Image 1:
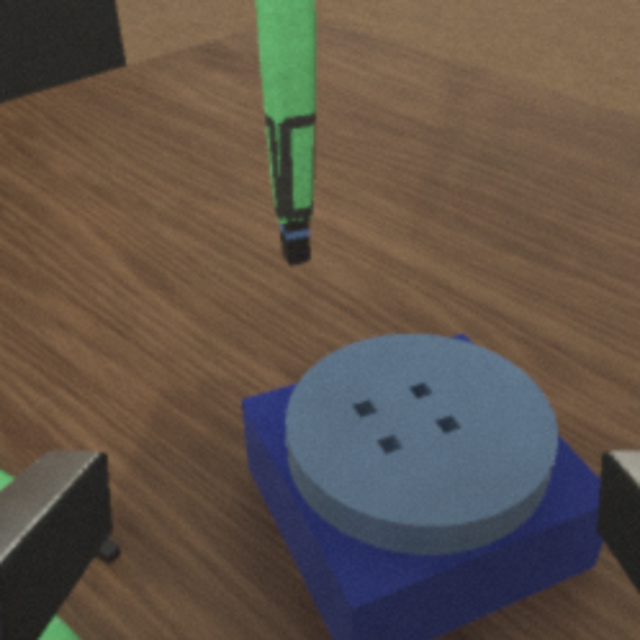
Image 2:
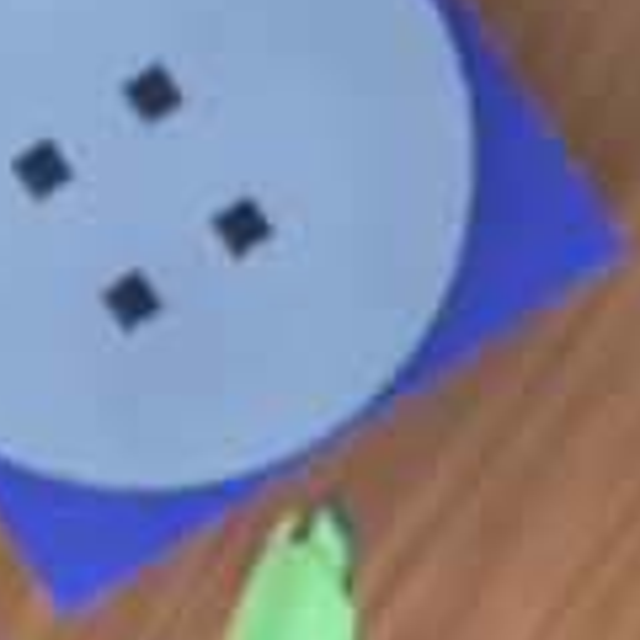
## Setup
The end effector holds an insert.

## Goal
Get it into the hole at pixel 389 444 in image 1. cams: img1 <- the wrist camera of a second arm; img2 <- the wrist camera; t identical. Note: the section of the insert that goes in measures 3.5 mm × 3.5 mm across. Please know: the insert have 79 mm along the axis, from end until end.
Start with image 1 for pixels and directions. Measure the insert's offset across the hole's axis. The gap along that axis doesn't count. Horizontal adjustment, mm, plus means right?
16.4 mm
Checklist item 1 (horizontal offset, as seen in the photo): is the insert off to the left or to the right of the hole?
Left
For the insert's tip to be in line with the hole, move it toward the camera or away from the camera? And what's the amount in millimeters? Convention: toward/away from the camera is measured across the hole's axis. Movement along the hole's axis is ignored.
Away, 6.5 mm
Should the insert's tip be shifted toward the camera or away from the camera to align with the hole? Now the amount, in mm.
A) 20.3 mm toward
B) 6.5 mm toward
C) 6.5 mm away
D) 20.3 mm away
C
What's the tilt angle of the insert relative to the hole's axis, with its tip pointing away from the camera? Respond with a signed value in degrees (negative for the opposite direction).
0
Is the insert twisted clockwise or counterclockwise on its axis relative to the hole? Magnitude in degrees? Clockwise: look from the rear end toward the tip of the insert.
Can't tell exactly from this view: somewhere between 17° clockwise and 13° counterclockwise. I'd look again from closer, or from another side.
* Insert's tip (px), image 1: (296, 259)
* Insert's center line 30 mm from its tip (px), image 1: (288, 59)
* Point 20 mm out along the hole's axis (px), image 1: (394, 366)
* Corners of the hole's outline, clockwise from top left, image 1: (376, 440), (394, 434), (403, 447), (385, 454)
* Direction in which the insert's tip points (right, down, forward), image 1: [-0.01, 0.77, 0.64]
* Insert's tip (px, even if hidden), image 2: (322, 521)
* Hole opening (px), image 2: (242, 227)
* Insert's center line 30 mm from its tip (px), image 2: (296, 623)
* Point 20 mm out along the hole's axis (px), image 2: (223, 253)
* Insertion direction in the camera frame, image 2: [0.07, -0.12, 0.99]
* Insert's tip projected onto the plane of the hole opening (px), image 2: (349, 411)
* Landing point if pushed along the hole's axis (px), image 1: (304, 468)
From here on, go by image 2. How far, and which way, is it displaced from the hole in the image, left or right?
8.9 mm right
